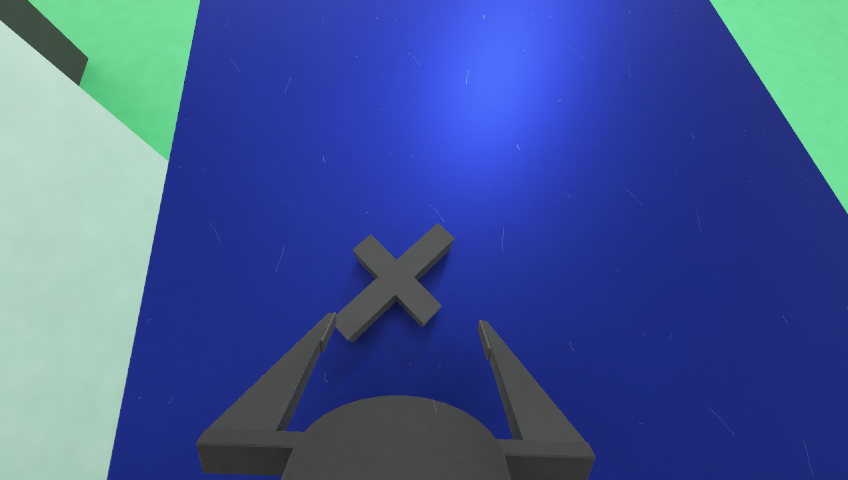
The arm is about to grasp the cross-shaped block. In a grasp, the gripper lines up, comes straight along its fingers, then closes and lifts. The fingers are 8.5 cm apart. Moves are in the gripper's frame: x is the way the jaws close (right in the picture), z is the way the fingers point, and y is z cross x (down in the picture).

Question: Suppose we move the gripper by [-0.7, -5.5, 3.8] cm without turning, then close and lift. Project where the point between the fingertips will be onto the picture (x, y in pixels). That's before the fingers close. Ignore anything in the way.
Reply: [403, 214]

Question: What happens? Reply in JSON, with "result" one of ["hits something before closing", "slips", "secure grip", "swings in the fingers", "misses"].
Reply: {"result": "misses"}
